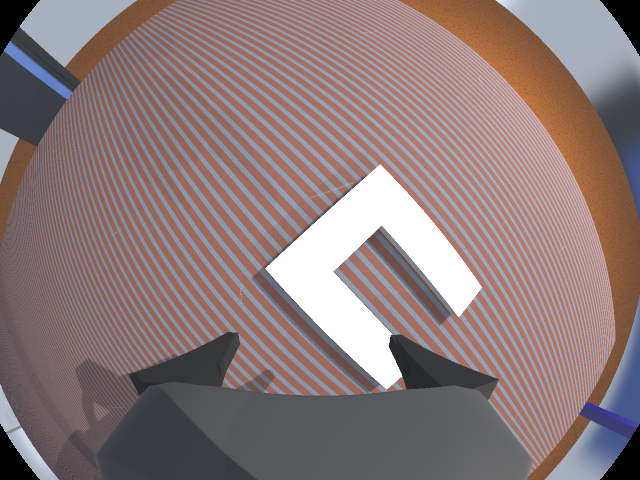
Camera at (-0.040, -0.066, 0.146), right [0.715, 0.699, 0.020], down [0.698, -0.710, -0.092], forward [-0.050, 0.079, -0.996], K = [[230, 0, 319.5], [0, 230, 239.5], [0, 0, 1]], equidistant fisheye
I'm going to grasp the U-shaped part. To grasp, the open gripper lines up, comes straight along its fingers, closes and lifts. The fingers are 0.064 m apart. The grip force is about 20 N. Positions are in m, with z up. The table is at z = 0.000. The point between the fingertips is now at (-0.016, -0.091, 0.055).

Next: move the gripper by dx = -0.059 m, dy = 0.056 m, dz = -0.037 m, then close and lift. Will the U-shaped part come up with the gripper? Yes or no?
No

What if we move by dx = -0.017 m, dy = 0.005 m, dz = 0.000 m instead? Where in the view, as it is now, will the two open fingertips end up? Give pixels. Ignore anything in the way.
(218, 303) and (370, 308)

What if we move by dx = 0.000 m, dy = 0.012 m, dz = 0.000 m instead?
(257, 321) and (408, 320)

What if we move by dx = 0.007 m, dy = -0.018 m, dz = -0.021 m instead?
(241, 355) and (362, 359)

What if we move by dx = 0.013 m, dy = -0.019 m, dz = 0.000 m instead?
(235, 381) and (377, 385)

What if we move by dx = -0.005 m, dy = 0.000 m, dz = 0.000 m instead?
(230, 329) and (381, 333)

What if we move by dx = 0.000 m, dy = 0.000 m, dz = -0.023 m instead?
(252, 324) and (376, 326)
